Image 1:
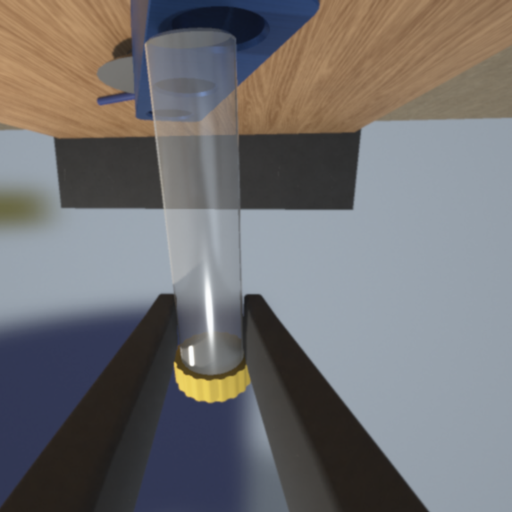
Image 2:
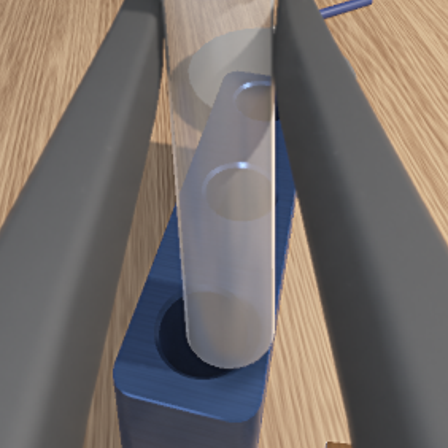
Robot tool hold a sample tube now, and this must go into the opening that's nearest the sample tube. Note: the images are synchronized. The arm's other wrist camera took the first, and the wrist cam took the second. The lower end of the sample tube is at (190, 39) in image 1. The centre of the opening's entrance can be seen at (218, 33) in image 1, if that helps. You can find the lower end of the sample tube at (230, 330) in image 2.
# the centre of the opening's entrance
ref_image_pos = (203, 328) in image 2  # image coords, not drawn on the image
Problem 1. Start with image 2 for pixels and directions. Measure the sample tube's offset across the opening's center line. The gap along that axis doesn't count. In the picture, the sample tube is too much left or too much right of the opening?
Too much right
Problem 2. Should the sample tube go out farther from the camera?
Yes
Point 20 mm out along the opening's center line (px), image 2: (204, 288)
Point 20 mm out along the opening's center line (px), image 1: (217, 106)
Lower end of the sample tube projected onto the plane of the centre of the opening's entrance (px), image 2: (230, 334)
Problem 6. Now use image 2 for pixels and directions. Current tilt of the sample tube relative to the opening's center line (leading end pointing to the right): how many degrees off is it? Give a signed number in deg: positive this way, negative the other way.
4
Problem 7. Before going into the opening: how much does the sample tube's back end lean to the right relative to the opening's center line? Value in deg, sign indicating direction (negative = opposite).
-4
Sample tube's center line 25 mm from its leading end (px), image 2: (228, 266)
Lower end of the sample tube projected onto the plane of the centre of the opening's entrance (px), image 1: (190, 30)
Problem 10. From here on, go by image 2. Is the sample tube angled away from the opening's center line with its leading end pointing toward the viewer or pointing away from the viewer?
Toward
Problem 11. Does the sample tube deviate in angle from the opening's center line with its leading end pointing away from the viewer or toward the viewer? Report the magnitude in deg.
10° toward
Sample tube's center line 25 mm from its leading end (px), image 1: (196, 132)
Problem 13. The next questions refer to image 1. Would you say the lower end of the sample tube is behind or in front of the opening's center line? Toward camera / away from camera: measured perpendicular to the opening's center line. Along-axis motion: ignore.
In front
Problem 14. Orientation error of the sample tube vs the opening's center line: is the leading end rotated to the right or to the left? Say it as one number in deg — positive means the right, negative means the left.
-4
